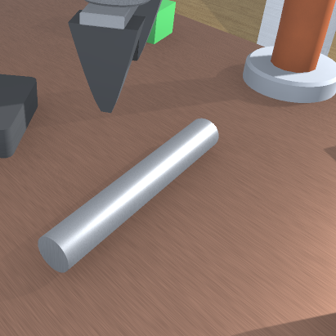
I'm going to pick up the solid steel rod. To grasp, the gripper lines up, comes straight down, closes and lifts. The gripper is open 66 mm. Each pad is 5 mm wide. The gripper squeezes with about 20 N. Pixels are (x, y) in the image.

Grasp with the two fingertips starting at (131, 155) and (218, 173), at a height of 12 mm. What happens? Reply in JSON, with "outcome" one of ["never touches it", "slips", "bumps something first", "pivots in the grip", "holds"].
{"outcome": "pivots in the grip"}
